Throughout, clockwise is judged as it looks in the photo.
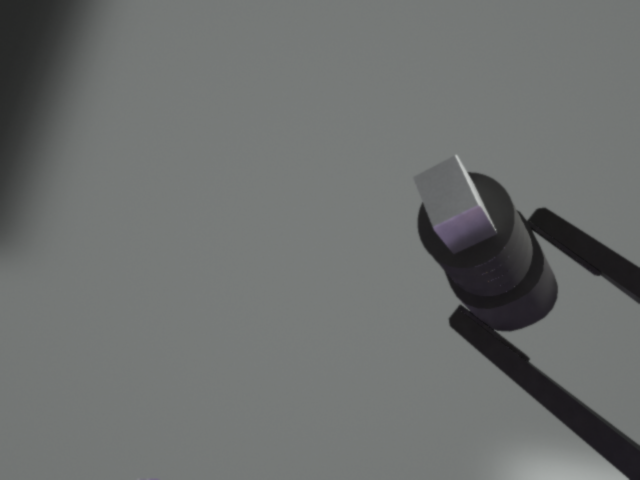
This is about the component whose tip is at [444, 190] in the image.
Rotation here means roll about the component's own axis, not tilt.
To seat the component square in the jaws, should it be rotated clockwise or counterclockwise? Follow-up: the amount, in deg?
Counterclockwise, 27.0°
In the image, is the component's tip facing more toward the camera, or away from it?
Toward
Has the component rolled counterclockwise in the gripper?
No
